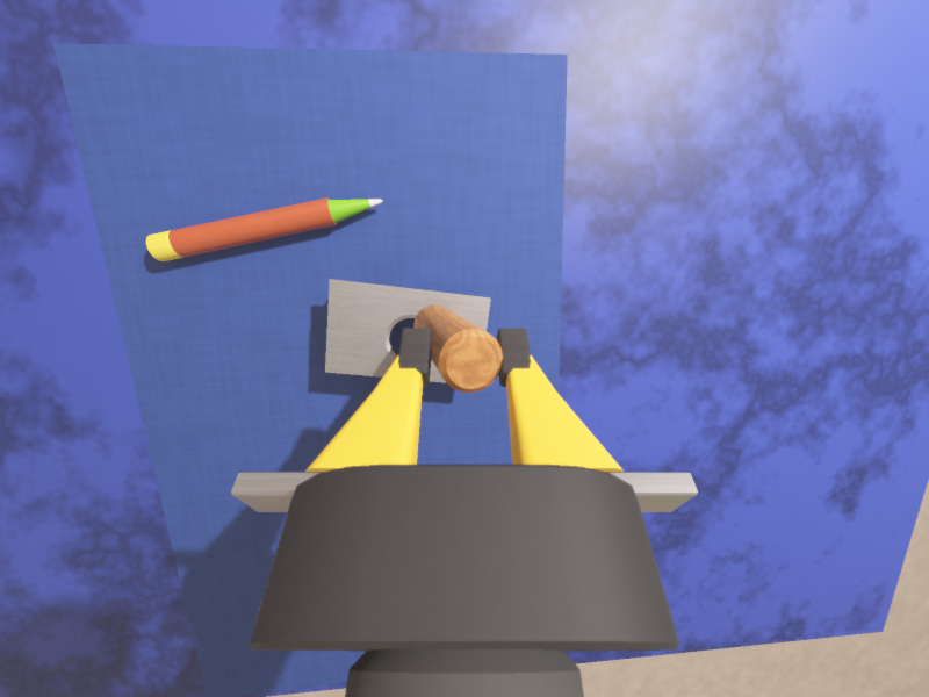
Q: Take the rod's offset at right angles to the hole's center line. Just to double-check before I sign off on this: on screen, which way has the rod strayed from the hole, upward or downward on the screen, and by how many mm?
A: Upward, 9.1 mm
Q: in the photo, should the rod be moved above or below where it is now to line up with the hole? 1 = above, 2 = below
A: 2
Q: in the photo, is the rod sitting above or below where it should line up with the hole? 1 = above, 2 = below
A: 1
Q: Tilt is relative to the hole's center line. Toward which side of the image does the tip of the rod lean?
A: Left
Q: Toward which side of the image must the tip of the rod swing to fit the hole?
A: Right
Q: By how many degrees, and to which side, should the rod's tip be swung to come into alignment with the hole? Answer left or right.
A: 8 degrees, right
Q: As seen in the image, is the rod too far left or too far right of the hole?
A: Too far right
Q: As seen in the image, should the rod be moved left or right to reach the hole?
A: Left
